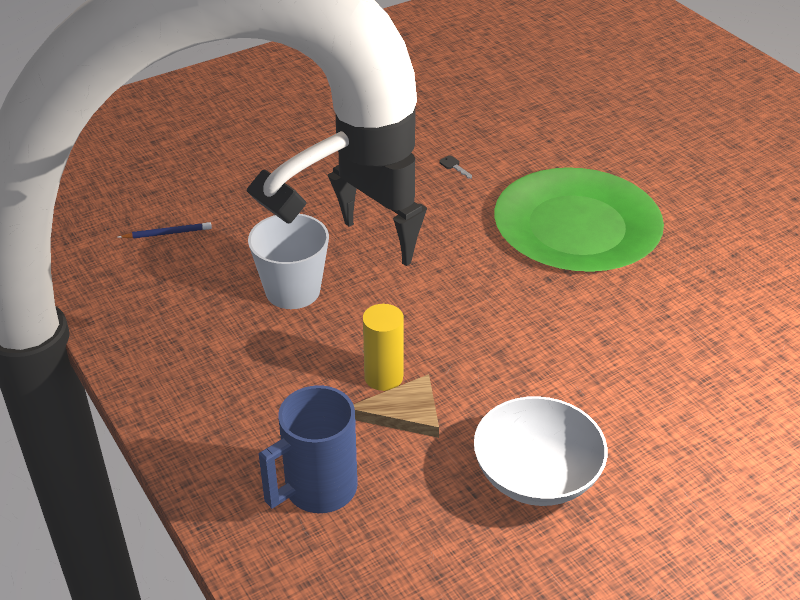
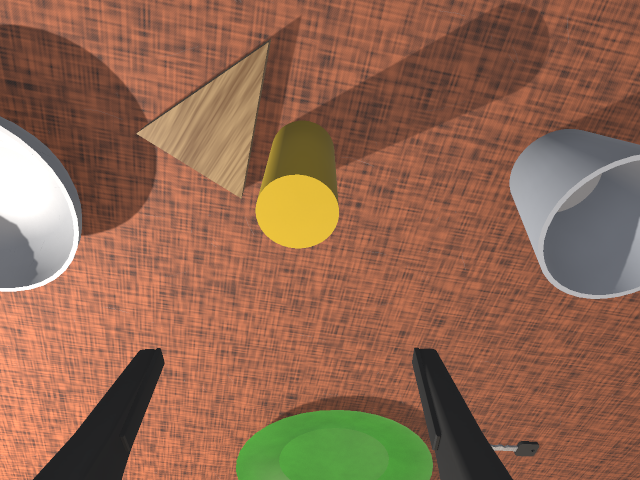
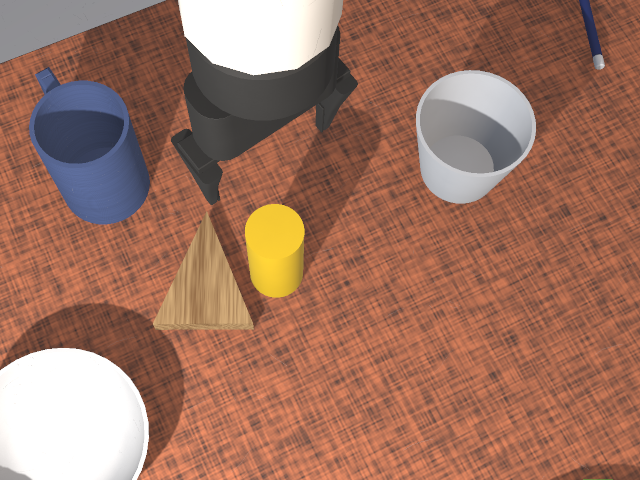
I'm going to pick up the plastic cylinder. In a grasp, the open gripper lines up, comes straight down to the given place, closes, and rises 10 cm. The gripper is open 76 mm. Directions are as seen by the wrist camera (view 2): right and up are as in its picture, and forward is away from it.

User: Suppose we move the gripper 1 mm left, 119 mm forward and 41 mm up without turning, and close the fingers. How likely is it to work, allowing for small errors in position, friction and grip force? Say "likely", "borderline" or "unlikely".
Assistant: unlikely

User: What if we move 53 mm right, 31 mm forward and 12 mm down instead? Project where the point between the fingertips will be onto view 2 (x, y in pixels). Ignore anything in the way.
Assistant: (436, 366)

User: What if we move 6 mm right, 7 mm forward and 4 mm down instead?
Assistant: (309, 362)
